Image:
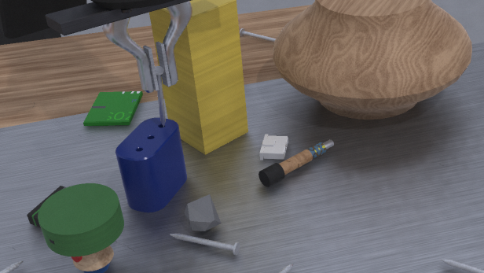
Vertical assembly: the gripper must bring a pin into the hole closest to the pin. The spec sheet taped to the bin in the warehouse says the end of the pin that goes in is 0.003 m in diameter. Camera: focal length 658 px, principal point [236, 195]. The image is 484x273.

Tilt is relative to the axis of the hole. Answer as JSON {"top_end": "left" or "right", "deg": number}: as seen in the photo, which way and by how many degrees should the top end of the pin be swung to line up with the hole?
{"top_end": "left", "deg": 3.4}

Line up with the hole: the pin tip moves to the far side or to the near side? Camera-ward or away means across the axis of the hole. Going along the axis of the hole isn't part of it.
far side

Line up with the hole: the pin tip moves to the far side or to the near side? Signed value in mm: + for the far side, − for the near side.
1.9

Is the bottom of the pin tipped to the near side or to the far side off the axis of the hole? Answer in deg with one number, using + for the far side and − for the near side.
9.2
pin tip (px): [163, 126]
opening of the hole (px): [161, 125]
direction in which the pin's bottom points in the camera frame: [0.00, 0.69, 0.73]
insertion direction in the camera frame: [0.09, 0.78, 0.62]
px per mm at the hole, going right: 1.8

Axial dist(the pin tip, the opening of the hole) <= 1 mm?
yes
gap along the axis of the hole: 0.2 mm
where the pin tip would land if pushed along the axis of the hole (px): [163, 127]
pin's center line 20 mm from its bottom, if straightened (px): [157, 95]
